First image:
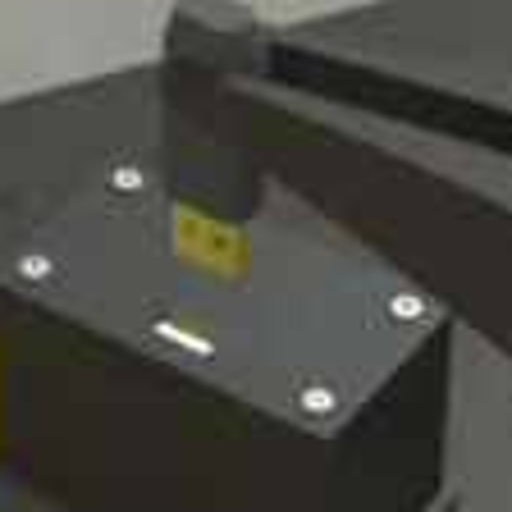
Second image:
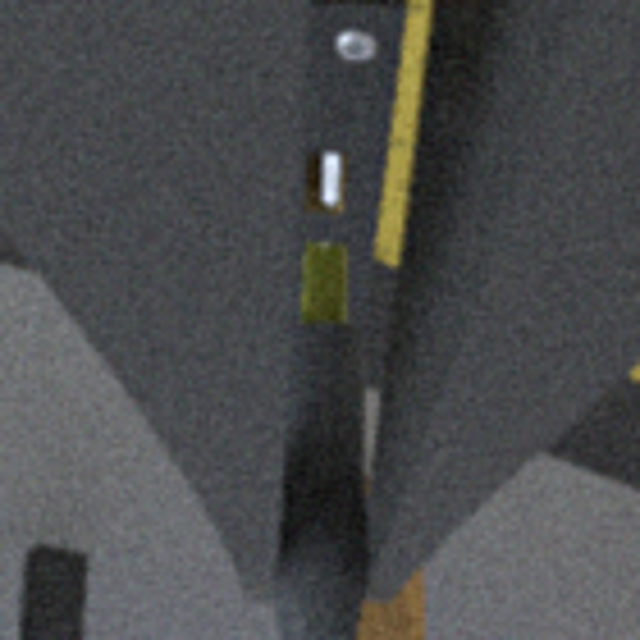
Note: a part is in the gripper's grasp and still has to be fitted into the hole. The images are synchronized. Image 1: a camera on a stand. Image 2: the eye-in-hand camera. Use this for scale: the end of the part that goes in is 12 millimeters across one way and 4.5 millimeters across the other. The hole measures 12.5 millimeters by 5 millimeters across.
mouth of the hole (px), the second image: (324, 183)
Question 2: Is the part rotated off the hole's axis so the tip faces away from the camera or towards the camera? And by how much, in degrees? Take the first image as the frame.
towards, 1 degree
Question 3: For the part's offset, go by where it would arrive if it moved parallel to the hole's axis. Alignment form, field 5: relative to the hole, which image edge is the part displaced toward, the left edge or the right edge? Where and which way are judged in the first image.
Right edge
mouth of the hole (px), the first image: (186, 331)
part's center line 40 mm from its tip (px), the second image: (319, 585)
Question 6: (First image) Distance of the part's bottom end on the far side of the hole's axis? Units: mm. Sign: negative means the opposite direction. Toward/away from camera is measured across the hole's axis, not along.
-1.8
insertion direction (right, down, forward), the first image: [-0.01, 0.77, 0.63]
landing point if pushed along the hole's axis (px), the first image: (211, 339)
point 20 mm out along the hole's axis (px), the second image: (326, 309)
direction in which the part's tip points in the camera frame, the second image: [0.03, -0.94, 0.34]
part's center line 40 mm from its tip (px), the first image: (214, 51)
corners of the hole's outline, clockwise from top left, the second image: (307, 151), (347, 152), (341, 213), (303, 213)
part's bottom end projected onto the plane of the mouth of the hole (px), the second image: (321, 163)
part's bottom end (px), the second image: (322, 271)
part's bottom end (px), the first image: (212, 257)
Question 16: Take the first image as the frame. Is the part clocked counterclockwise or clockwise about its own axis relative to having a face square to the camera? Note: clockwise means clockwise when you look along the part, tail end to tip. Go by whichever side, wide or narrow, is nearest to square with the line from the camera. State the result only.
clockwise
